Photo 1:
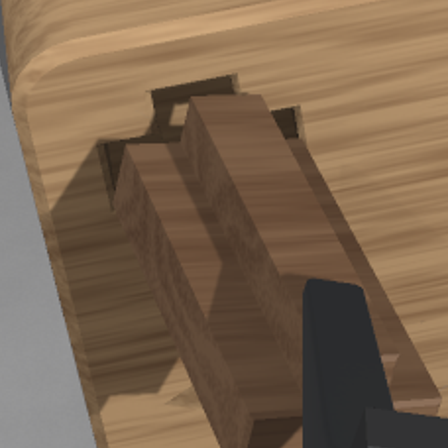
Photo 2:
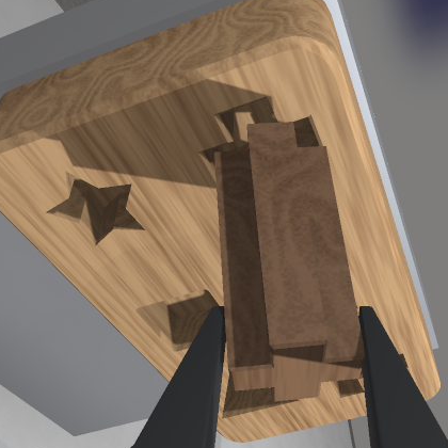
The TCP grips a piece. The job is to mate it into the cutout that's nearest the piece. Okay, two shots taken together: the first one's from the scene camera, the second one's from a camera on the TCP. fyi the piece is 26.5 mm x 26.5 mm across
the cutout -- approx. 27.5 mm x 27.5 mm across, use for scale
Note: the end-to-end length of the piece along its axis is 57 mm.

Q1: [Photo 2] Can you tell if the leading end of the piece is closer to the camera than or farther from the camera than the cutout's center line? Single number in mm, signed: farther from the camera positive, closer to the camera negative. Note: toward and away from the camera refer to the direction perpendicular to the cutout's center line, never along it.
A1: -0.7

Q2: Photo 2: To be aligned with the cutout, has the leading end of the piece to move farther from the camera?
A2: Yes

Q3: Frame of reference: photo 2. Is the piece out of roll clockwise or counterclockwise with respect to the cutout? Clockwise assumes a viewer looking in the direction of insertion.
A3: Clockwise

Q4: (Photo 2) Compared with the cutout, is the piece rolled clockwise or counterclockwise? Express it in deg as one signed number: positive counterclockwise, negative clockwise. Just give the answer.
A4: -20

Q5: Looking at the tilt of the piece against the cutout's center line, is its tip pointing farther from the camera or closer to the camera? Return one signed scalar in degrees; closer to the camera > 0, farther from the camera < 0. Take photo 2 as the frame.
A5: 10

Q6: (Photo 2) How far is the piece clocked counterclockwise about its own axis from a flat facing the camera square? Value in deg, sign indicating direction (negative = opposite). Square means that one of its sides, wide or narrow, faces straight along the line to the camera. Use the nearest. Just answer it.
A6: -4

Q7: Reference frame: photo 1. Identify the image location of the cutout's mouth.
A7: (205, 159)

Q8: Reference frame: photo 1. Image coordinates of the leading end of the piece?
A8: (206, 168)

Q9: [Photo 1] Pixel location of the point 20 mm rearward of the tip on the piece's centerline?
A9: (250, 256)

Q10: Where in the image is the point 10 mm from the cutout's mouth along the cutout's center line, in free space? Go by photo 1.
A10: (213, 205)

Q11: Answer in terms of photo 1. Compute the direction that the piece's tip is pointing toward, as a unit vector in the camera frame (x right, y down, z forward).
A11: [-0.36, -0.55, 0.75]

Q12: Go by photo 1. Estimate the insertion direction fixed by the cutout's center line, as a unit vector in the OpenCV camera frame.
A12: [-0.19, -0.60, 0.78]

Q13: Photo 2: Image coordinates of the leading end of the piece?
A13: (270, 163)

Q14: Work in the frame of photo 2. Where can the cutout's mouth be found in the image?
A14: (263, 155)

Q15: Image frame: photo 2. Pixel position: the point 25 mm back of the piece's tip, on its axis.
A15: (281, 245)

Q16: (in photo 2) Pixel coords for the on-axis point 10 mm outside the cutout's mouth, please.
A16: (264, 180)

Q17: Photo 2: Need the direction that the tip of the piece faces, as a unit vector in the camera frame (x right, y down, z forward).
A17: [-0.13, -0.86, 0.48]

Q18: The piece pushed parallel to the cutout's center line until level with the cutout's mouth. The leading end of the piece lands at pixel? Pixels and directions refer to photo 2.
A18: (270, 153)

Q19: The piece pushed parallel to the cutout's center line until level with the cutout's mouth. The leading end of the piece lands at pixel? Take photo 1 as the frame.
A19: (203, 150)
